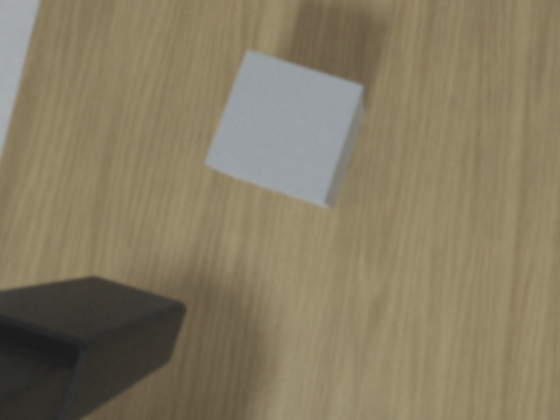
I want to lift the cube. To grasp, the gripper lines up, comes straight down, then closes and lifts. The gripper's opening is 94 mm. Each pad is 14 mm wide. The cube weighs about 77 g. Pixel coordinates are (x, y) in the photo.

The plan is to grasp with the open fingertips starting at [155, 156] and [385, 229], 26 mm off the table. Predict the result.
It's held firmly, and lifts cleanly.
